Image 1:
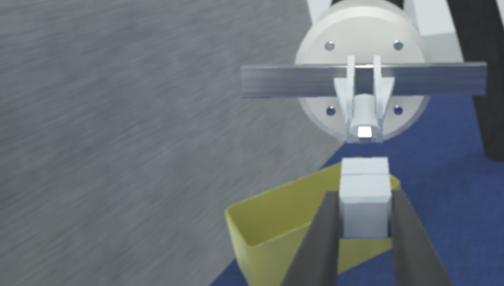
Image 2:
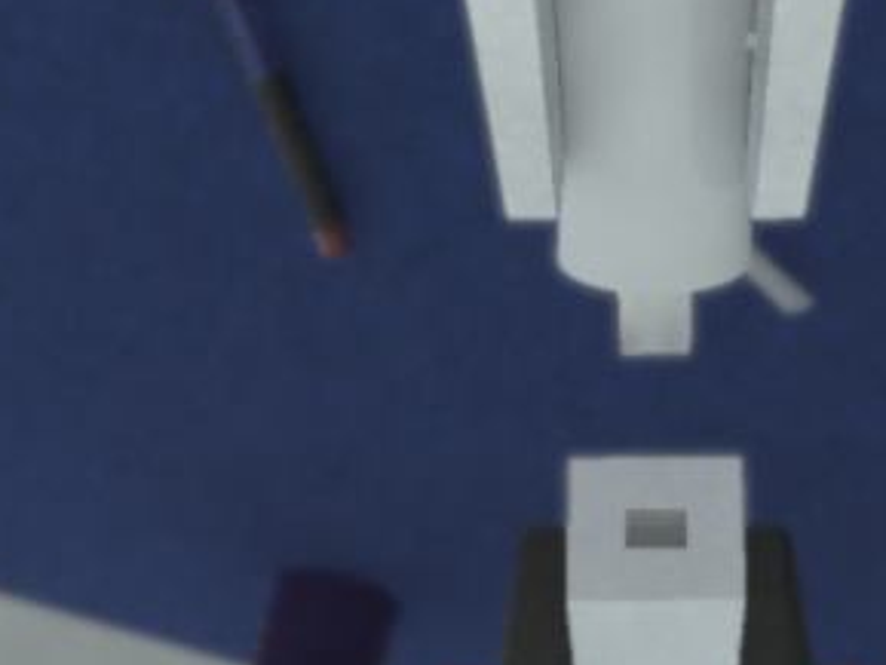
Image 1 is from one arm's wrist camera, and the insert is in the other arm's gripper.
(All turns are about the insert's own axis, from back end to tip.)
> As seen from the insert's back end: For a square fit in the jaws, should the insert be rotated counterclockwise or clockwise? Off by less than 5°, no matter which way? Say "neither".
neither
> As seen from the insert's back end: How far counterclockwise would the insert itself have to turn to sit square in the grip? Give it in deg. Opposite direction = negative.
0
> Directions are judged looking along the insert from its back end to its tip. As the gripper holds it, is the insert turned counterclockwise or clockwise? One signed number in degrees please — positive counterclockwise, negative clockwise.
0
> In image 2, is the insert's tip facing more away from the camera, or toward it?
Away
